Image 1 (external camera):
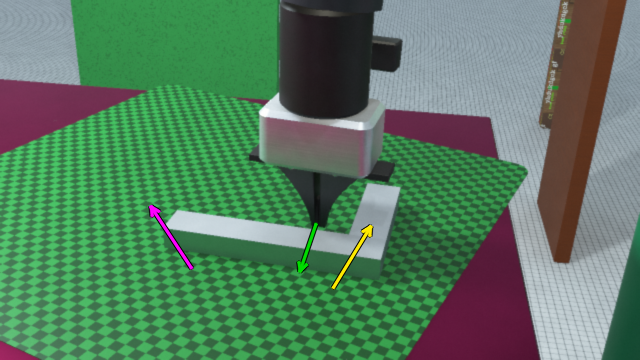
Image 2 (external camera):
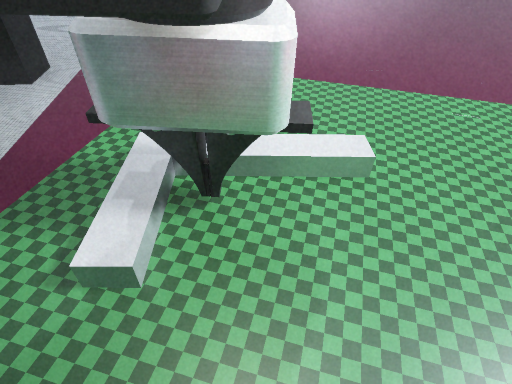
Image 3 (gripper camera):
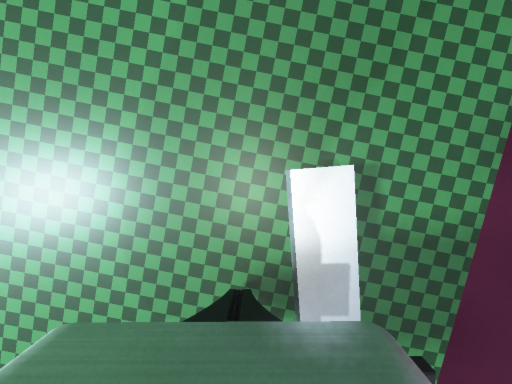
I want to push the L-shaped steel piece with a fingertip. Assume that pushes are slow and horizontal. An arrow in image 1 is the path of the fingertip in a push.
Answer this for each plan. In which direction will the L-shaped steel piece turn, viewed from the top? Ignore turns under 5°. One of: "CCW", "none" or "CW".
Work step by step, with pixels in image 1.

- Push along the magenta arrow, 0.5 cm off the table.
Center of mass: (311, 234)
Path: (191, 267) to (151, 206)
Looking along the push, its line passes 9.7 cm left of the center of mass.
Pushing on the left turns it clockwise.
Answer: CW
